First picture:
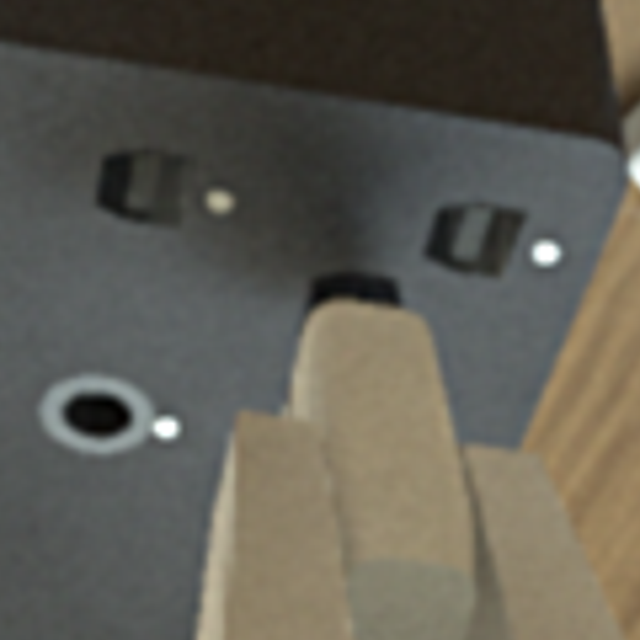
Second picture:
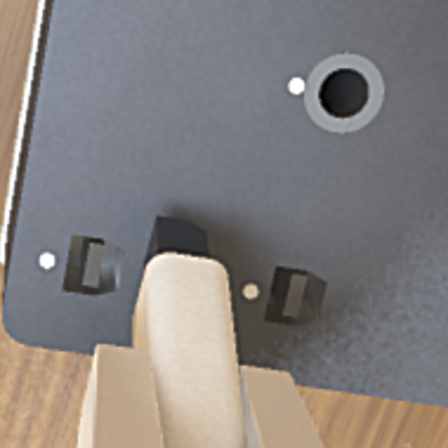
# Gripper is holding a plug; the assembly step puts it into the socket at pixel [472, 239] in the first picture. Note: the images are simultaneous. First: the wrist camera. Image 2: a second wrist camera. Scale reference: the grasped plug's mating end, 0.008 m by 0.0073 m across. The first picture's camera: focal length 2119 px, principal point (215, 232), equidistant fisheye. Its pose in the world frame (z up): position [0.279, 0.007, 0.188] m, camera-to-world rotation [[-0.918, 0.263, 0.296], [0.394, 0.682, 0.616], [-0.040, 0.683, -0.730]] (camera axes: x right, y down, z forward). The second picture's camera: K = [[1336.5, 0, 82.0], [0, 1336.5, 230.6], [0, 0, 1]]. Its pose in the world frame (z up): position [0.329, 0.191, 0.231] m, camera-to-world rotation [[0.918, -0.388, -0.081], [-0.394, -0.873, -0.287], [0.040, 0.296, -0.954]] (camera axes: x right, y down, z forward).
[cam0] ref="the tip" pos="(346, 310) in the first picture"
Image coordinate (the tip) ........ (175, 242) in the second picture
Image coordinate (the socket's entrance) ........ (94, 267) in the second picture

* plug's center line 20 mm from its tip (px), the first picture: (364, 423)
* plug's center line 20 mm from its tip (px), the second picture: (181, 335)
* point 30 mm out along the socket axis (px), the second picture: (106, 347)
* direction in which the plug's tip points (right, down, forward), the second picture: [0.02, -0.58, 0.82]
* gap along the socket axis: 4.4 mm
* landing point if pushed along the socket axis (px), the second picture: (172, 232)
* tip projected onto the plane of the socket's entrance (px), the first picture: (346, 275)
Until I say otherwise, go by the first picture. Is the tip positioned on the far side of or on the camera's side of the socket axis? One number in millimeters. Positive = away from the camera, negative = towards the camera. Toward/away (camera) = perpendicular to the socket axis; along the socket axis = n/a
+3.9
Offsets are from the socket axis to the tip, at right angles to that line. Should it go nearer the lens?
Yes
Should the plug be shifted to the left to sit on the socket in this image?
No
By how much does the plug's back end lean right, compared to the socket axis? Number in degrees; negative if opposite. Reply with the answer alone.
+5
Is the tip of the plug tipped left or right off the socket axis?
left
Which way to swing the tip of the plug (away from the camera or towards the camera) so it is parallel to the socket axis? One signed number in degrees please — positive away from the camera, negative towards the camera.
-18
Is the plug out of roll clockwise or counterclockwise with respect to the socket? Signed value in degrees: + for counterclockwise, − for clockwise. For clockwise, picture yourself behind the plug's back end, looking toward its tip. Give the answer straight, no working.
0
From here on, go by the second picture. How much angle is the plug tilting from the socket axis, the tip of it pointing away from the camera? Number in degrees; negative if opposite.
-17
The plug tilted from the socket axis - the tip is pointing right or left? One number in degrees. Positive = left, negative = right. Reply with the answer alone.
-7
